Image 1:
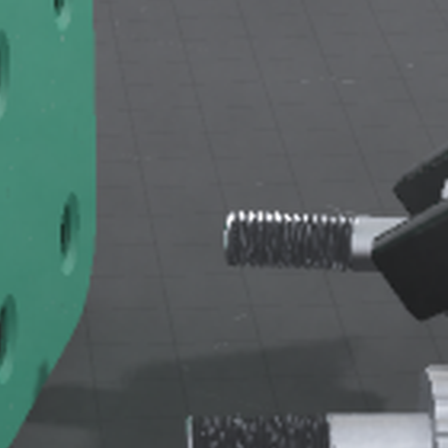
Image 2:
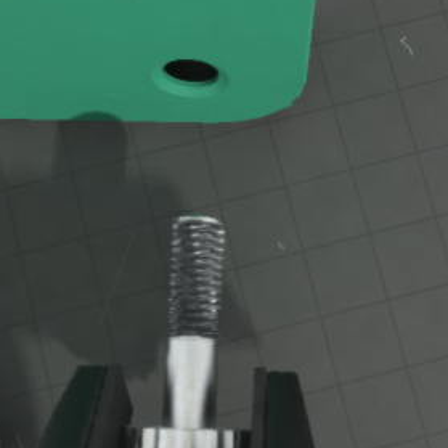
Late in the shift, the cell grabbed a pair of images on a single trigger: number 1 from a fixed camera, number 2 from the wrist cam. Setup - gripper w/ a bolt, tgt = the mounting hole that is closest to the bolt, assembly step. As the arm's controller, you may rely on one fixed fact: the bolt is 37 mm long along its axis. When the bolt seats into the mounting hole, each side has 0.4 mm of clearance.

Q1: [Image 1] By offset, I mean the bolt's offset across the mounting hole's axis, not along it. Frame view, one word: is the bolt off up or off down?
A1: up
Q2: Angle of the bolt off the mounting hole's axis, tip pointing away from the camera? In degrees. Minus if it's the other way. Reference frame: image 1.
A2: 2
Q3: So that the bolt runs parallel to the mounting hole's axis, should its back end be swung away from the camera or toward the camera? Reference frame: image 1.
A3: Away
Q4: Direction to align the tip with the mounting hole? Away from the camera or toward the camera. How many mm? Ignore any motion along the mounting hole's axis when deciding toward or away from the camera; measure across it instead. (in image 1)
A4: Toward, 2 mm
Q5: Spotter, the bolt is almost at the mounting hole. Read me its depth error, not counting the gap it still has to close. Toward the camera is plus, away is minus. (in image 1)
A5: -2 mm
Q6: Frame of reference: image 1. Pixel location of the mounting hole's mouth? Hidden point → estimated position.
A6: (69, 233)
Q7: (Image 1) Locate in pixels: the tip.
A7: (229, 239)
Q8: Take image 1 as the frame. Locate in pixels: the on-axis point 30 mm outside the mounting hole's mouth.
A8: (278, 250)
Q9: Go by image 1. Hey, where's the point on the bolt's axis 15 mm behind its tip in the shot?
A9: (335, 243)
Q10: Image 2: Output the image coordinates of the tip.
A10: (198, 223)
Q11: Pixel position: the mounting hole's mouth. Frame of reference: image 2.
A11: (190, 79)
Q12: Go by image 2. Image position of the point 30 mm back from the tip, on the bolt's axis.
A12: (189, 424)
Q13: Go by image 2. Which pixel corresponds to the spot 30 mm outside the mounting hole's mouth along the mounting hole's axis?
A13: (183, 270)
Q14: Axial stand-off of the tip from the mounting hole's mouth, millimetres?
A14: 23 mm
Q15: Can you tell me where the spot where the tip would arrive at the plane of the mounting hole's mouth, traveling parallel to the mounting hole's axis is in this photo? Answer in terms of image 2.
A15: (203, 78)
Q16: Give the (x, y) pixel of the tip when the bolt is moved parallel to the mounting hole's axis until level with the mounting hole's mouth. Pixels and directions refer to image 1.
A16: (73, 226)
